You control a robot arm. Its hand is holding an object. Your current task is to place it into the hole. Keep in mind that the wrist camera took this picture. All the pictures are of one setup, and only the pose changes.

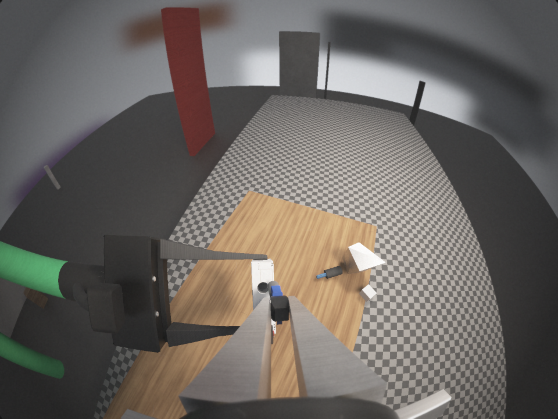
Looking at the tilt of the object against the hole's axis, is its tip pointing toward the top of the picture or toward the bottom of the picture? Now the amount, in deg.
13 degrees up
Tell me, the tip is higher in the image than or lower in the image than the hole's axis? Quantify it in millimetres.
2.9 mm higher
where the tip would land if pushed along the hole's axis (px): (272, 284)

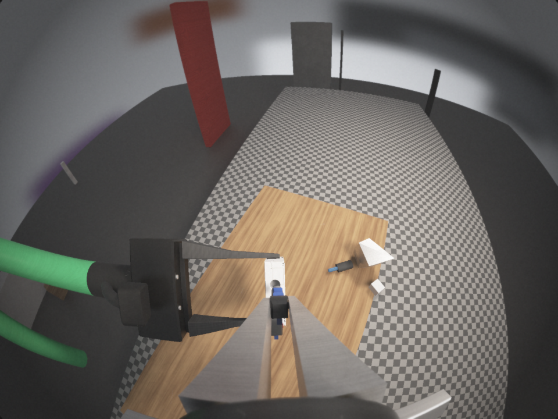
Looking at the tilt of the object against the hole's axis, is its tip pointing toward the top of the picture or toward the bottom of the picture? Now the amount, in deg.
1 degree up
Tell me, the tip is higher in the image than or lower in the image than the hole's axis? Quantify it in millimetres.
0.6 mm higher
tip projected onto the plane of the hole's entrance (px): (277, 284)

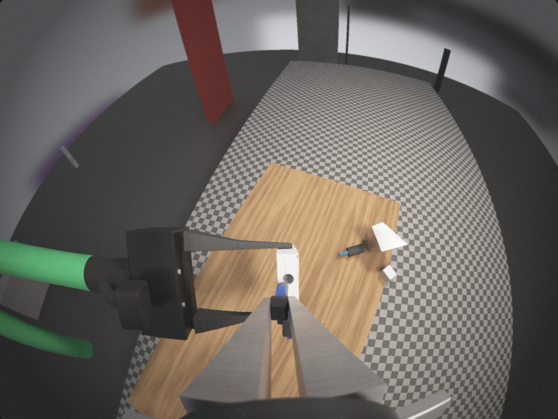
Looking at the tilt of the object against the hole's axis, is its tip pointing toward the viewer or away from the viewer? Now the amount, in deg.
0 degrees
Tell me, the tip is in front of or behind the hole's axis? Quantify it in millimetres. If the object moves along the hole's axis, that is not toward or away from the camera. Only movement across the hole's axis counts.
4.2 mm behind
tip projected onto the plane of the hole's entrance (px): (282, 284)

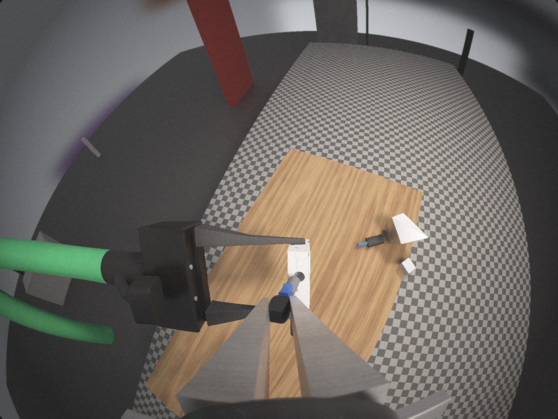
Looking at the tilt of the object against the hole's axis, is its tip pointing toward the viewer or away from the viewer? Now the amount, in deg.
8 degrees toward
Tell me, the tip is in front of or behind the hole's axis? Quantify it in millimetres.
0.6 mm behind
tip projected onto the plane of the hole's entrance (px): (294, 277)

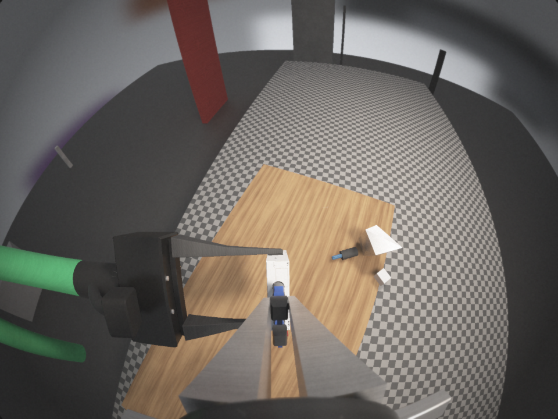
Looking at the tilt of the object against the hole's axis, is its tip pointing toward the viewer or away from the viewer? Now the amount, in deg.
0 degrees
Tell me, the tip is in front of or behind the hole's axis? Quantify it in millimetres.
0.1 mm behind
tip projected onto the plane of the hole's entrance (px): (278, 287)

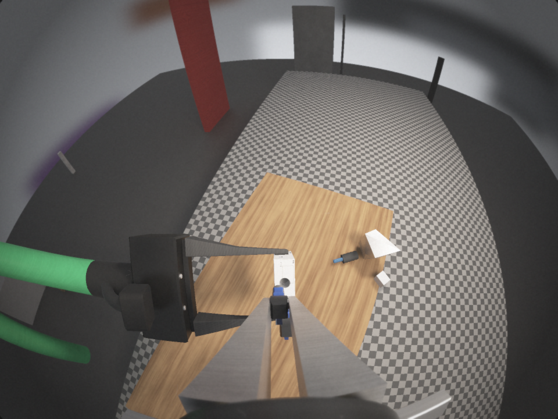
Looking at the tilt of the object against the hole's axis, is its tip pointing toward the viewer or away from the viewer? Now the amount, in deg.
2 degrees away
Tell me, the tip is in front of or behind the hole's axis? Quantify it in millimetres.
0.5 mm behind
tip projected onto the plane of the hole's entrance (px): (278, 284)

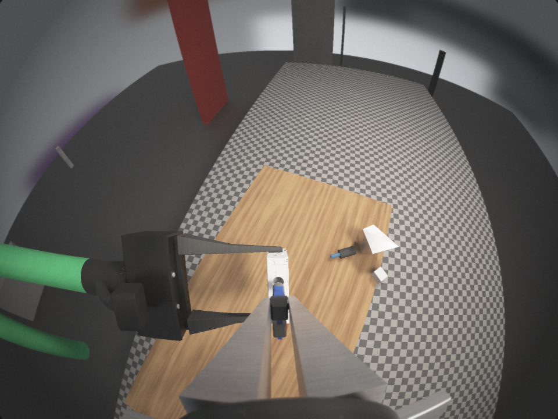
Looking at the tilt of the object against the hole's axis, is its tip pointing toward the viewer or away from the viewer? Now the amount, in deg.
0 degrees
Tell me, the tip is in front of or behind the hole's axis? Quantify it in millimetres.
0.0 mm
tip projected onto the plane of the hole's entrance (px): (278, 282)

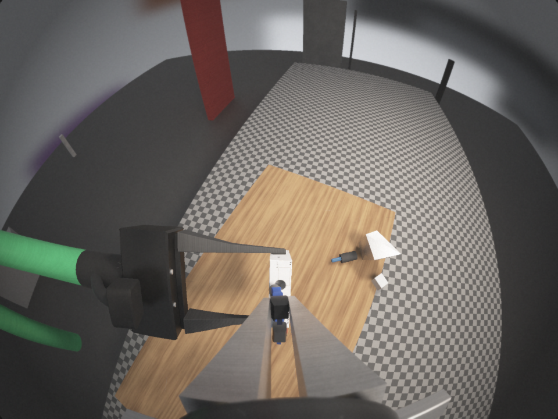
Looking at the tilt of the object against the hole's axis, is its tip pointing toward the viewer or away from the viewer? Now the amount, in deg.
3 degrees away
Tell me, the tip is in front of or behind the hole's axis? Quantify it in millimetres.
1.2 mm behind
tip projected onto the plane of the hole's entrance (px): (274, 286)
